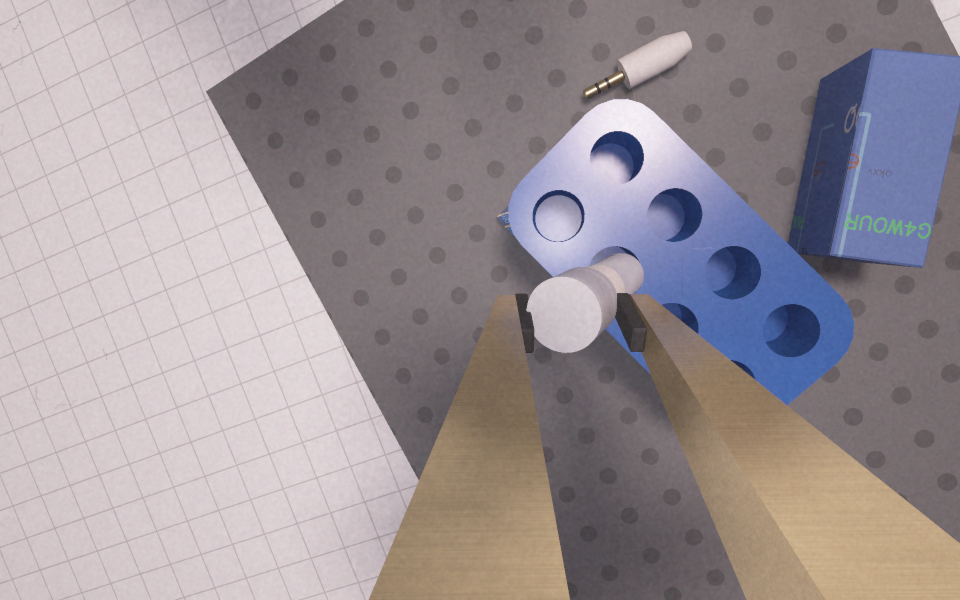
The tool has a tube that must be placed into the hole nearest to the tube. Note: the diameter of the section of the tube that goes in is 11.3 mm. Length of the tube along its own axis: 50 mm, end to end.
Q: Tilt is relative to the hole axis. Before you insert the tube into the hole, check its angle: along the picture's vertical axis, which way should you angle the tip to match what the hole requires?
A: Down
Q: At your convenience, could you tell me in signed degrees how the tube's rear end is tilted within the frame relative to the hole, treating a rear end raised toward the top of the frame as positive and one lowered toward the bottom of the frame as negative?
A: -5°
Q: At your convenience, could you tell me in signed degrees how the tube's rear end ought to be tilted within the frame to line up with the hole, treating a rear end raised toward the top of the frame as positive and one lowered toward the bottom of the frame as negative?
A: +5°
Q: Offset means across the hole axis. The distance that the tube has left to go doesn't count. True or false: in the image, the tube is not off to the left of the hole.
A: True
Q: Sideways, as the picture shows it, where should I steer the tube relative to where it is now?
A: Further left
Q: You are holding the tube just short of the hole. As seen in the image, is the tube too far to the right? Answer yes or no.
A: Yes
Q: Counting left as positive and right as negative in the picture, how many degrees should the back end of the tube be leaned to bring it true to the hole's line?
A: -17°
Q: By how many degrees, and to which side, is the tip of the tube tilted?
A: 17° to the right
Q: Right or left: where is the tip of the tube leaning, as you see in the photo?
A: right
